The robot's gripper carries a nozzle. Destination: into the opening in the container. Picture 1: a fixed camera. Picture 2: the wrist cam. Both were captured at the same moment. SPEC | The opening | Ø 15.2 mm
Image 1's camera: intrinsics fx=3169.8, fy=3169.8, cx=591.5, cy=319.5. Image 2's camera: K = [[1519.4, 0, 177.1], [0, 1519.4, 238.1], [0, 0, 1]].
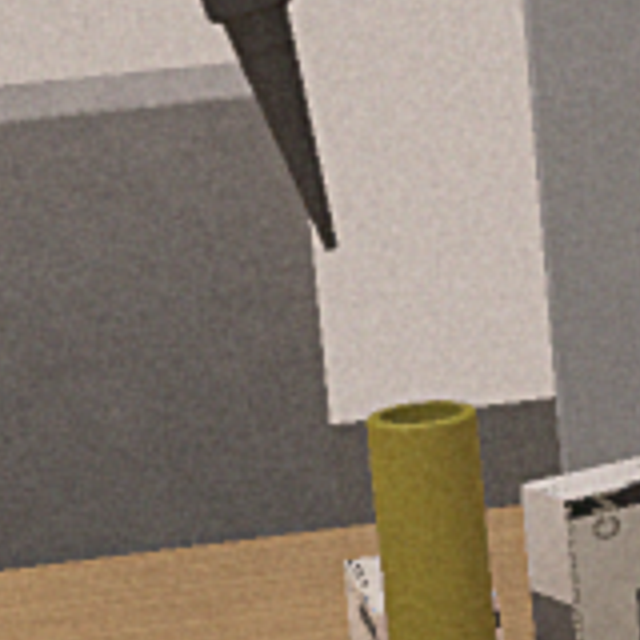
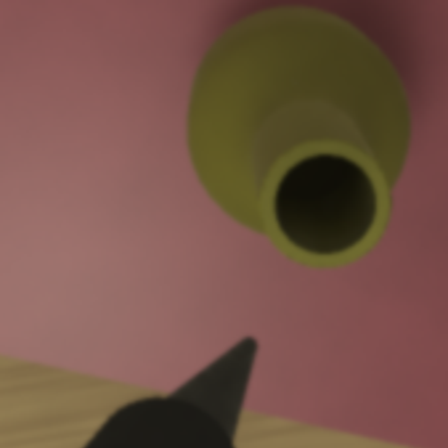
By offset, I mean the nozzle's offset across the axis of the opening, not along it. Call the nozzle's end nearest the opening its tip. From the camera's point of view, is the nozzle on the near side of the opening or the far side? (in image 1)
The near side.

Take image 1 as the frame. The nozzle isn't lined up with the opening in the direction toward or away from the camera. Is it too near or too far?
Too near

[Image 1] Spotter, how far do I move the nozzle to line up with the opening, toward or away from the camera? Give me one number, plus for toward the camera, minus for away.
-11 mm

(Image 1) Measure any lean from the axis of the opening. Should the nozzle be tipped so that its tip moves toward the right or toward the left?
Its tip should move toward the left.

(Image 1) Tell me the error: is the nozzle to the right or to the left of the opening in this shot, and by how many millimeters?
To the left, 13 millimeters

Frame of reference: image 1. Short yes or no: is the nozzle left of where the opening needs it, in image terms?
Yes
